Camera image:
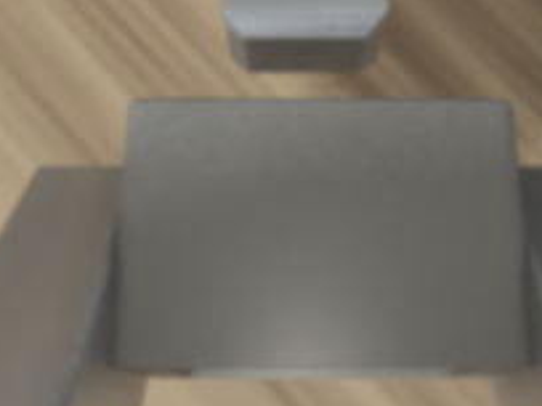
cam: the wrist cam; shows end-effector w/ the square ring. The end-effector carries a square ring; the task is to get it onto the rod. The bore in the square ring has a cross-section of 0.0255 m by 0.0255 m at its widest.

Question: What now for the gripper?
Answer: It's lined up and straight, so push it straight on.
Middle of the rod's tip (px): (304, 55)
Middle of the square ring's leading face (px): (318, 143)
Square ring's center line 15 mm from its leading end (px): (318, 305)
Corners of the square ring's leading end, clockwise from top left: (124, 97), (516, 97), (462, 177), (169, 176)
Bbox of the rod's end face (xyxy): [243, 37, 365, 72]
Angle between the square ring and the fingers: 49 deg
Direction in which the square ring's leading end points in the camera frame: [0.00, -0.91, 0.41]
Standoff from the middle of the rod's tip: 8 mm
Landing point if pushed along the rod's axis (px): (317, 65)
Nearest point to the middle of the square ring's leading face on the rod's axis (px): (304, 135)
